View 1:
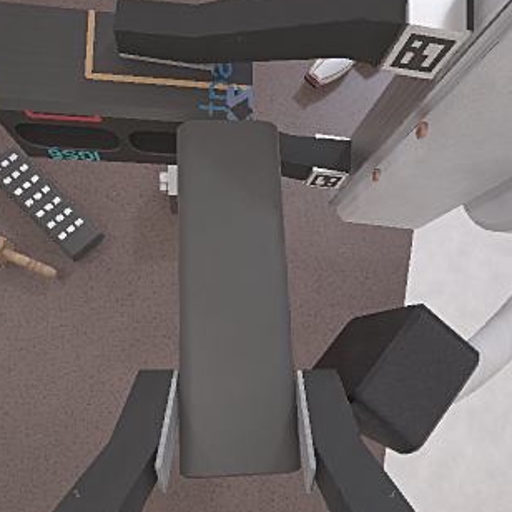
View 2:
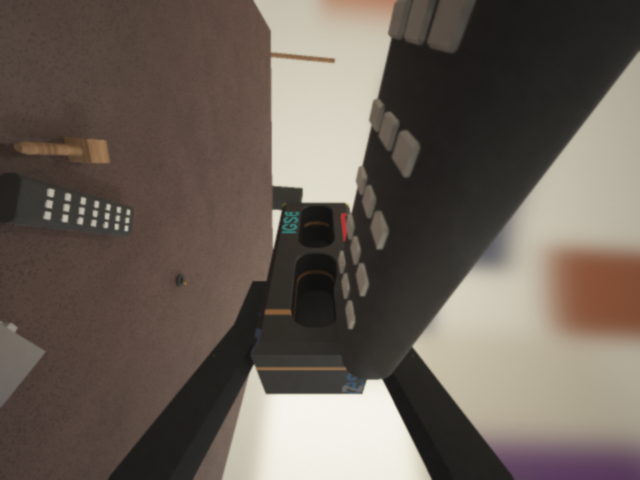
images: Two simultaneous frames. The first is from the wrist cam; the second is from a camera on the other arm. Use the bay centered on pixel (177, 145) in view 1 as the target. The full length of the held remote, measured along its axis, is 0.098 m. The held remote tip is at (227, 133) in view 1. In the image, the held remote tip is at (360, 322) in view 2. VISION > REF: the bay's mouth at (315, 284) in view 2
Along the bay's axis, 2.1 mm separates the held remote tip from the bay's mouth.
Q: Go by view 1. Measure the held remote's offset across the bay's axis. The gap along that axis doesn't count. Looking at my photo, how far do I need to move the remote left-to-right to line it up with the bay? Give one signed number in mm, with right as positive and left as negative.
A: -16 mm

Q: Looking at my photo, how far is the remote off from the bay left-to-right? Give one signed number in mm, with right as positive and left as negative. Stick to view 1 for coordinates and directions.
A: +16 mm
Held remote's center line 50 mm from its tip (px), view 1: (233, 290)

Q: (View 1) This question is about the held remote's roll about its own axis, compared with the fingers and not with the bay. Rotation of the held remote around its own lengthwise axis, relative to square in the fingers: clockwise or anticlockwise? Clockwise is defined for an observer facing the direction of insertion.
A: Clockwise
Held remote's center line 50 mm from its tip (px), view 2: (429, 155)
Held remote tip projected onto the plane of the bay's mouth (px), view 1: (227, 127)

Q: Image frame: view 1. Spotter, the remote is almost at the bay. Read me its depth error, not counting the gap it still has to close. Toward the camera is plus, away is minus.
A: +13 mm

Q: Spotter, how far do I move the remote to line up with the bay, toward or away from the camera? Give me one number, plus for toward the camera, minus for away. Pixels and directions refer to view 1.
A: -13 mm

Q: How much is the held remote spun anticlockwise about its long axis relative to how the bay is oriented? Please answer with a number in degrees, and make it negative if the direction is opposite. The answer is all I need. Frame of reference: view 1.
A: 3.1

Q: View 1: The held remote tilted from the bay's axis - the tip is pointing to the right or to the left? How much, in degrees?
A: Left, 2.0°
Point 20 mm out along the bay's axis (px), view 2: (314, 239)

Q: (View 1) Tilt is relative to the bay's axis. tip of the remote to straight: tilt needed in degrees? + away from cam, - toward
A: -5.8°

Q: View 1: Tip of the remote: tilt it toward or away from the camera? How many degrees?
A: Toward, 5.8°
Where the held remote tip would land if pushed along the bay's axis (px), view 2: (360, 326)

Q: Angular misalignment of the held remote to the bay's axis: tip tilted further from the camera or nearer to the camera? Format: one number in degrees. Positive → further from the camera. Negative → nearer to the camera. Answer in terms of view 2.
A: 1.3

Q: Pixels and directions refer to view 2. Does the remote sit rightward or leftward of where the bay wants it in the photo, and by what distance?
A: Rightward, 15 mm

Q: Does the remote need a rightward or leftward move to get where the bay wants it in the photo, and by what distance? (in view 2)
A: Leftward, 15 mm
